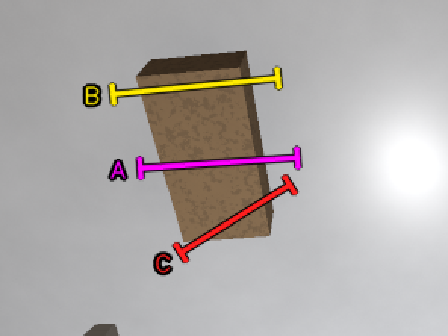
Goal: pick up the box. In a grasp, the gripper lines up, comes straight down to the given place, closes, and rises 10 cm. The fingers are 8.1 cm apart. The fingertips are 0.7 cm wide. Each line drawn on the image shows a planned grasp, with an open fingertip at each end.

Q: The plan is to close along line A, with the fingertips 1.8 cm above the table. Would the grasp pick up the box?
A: Yes
